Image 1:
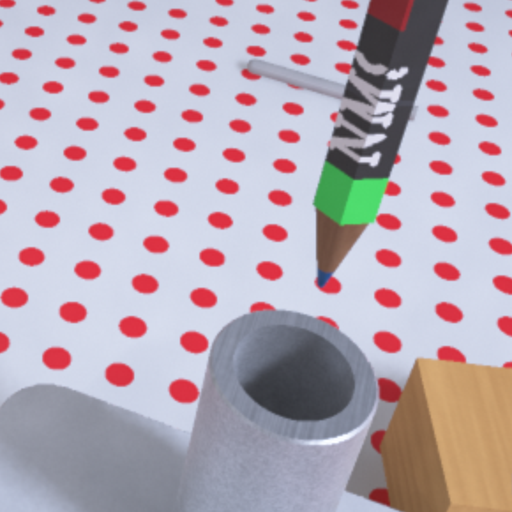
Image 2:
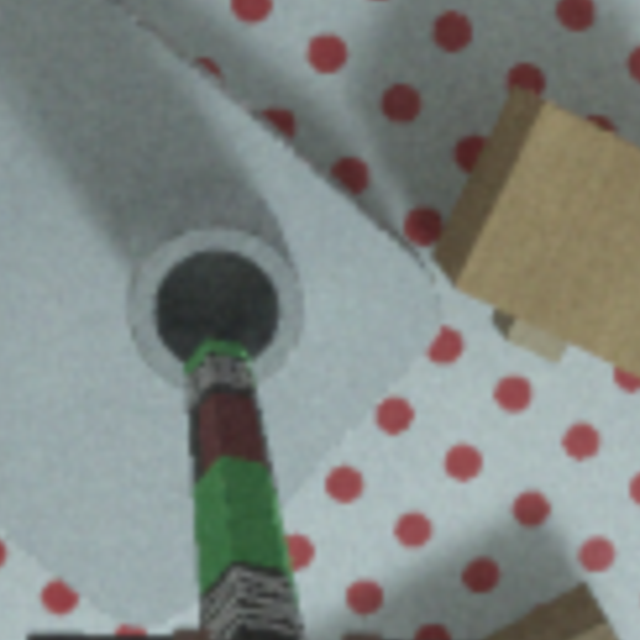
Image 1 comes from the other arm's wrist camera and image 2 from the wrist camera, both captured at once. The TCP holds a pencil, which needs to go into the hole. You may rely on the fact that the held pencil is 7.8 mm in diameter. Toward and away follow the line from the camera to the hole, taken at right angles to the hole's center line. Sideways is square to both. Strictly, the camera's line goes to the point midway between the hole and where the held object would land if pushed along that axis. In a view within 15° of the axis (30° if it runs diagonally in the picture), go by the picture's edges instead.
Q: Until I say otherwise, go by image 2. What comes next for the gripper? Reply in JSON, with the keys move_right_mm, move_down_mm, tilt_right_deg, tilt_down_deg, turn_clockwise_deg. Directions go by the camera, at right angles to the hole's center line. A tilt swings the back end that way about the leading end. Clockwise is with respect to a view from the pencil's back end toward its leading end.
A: {"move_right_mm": 0.5, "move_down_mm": -0.7, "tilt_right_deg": 0, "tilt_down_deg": 0, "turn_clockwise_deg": 0}
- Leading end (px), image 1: (320, 285)
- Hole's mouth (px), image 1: (293, 370)
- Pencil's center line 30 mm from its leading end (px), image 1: (384, 77)
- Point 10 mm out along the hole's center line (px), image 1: (309, 318)
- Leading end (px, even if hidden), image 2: (216, 346)
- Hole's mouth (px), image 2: (216, 311)
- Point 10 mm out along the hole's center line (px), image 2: (219, 328)
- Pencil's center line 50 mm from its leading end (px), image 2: (231, 461)
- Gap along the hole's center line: 16.8 mm
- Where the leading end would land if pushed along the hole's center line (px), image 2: (212, 317)
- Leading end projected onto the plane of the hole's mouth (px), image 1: (292, 376)
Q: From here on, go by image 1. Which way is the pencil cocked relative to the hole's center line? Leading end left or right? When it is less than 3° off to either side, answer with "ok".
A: ok
